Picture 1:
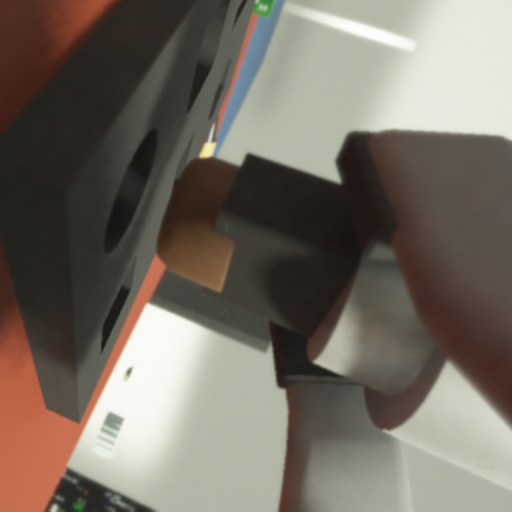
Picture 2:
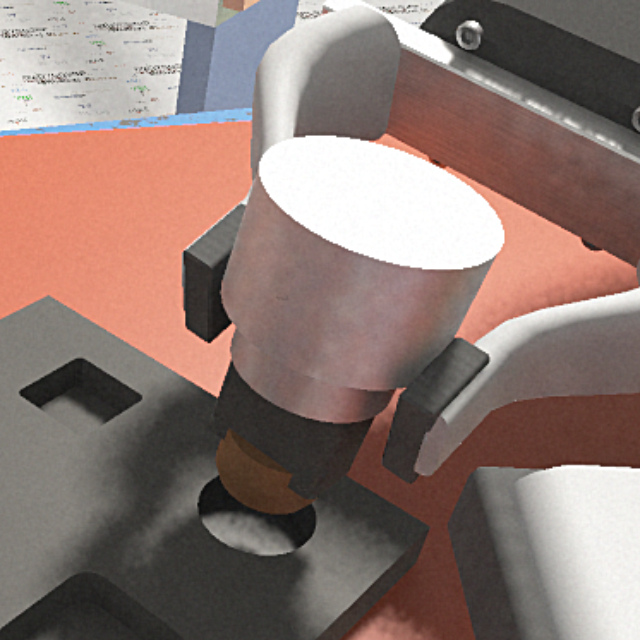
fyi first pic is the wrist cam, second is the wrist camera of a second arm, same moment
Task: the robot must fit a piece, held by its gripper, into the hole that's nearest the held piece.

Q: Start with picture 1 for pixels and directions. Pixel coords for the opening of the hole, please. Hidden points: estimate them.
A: x=133, y=190

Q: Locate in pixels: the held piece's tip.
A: x=178, y=207

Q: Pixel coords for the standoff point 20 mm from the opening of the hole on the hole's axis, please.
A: x=245, y=234

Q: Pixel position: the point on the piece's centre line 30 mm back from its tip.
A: x=362, y=278

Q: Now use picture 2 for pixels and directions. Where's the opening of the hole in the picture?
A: x=257, y=510

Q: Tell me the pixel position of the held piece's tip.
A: x=265, y=479

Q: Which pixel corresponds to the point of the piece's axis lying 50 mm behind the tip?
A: x=361, y=246

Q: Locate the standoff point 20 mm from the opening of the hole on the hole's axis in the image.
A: x=276, y=429

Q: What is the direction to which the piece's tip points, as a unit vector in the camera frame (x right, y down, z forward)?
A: [-0.19, 0.73, 0.65]

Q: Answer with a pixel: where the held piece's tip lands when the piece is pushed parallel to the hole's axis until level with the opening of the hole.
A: x=257, y=511

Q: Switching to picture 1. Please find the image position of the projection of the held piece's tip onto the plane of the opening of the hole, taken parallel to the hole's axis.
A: x=133, y=190

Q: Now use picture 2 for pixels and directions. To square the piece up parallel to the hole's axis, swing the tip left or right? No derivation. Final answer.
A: Right

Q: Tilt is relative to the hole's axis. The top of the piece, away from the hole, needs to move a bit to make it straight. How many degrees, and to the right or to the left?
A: 7° to the left
